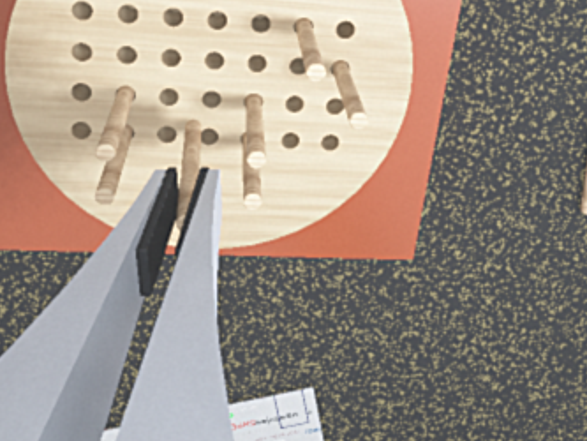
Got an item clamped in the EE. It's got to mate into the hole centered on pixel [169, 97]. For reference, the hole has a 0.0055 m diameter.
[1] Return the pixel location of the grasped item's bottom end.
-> x=193, y=126
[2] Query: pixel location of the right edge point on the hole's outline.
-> x=178, y=98
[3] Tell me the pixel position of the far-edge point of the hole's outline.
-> x=167, y=105
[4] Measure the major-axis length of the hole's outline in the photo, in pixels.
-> 20
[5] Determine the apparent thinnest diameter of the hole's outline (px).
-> 18
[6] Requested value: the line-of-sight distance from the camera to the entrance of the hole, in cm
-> 20.3 cm
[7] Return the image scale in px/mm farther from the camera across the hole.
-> 3.3
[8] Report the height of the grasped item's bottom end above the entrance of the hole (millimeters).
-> 0.2
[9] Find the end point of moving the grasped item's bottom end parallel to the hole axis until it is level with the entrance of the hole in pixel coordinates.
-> x=193, y=125
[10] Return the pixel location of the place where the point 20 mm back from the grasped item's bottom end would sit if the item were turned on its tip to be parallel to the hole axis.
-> x=189, y=162
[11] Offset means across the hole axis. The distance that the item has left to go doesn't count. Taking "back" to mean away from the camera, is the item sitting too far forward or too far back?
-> too far back
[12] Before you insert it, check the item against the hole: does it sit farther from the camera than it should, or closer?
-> Farther
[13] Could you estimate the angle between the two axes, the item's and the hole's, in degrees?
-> 2
